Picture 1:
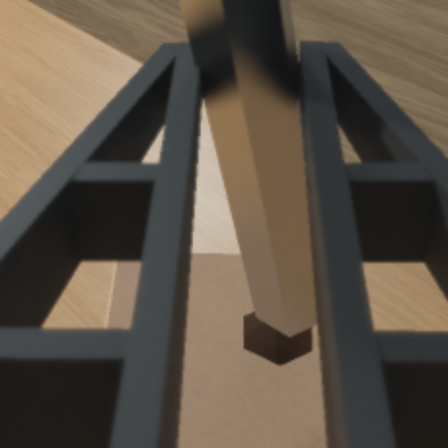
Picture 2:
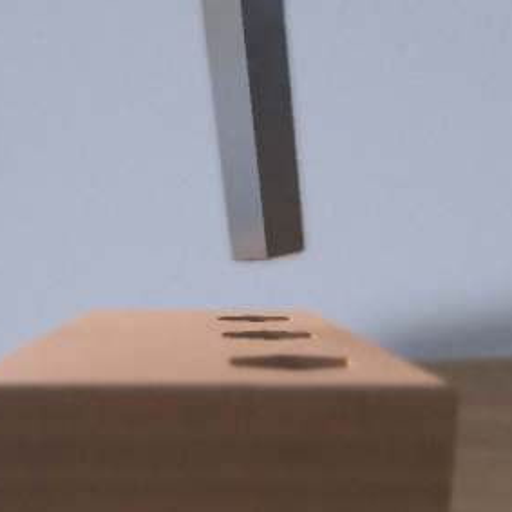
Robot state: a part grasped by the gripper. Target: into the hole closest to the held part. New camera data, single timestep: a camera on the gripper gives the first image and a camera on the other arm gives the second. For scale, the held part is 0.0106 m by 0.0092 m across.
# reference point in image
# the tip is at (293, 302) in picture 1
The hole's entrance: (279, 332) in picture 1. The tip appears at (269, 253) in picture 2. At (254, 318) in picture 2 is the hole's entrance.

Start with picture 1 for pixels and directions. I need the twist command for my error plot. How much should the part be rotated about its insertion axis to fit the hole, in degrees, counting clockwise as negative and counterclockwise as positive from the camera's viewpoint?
7°

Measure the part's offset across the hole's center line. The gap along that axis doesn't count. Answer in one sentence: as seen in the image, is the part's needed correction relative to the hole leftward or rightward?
Its needed correction is leftward.

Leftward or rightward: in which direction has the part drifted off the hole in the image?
Rightward

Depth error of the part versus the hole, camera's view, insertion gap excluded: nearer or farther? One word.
nearer

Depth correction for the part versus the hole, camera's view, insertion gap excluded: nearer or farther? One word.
farther

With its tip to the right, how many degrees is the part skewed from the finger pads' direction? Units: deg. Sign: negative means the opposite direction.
8

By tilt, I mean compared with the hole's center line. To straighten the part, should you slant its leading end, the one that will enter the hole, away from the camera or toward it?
toward

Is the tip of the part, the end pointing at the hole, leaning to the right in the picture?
Yes

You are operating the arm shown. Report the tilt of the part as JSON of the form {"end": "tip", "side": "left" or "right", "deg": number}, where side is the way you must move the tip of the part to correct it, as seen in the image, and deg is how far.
{"end": "tip", "side": "left", "deg": 8}

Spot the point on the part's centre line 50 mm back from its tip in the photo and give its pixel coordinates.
(238, 11)

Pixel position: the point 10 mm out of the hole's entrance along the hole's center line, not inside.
(281, 281)

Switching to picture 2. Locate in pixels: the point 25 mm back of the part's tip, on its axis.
(246, 36)

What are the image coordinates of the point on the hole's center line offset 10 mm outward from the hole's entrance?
(256, 240)

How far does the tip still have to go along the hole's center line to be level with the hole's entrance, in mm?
8.4 mm

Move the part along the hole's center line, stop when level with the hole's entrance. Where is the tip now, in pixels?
(267, 319)

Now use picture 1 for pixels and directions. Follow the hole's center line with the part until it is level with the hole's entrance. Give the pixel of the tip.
(291, 344)
